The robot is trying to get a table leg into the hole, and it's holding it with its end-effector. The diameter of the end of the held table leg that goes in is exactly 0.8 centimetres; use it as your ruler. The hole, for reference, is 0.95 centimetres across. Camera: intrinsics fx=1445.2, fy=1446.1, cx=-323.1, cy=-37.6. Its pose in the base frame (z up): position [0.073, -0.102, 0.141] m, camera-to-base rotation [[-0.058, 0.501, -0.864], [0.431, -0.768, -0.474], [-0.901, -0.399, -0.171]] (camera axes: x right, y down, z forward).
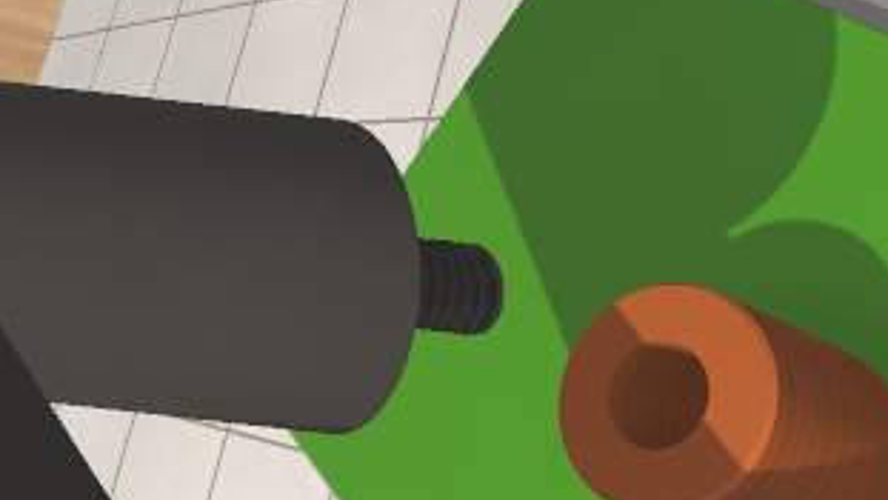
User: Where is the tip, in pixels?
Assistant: (477, 289)
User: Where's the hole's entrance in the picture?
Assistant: (656, 394)
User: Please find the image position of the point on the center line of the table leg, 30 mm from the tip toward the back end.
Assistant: (142, 252)
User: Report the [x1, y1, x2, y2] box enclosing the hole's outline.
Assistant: [607, 340, 709, 449]
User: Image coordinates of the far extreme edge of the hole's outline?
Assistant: (612, 374)
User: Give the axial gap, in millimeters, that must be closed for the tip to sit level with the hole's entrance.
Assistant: 15 mm
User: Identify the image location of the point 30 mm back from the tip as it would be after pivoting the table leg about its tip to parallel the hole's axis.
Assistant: (186, 159)
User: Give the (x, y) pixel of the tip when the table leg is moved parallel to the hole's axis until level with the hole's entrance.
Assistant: (616, 352)
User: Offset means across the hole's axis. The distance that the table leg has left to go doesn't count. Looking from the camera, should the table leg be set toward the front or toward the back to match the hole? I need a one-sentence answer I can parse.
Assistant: It should be set toward the front.
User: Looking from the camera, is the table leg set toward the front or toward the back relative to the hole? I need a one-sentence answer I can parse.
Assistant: It is set toward the back.
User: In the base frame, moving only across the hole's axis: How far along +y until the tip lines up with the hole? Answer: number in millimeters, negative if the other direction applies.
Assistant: 1
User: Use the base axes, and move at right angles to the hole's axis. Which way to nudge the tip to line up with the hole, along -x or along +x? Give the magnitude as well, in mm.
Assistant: +x, 6 mm
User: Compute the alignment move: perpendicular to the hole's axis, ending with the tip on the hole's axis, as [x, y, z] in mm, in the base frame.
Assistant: [5.6, 0.8, 0.0]
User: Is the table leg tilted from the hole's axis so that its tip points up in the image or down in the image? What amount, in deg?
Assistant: Up, 17°
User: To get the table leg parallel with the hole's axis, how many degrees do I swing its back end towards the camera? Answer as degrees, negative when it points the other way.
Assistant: 6
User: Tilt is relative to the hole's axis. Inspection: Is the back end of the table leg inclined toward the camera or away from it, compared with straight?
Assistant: The back end is inclined 6° away from the camera.
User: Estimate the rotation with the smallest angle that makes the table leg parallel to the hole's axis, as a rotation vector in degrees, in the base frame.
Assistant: [-17, -3, 0]
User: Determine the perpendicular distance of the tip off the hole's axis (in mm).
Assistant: 6 mm
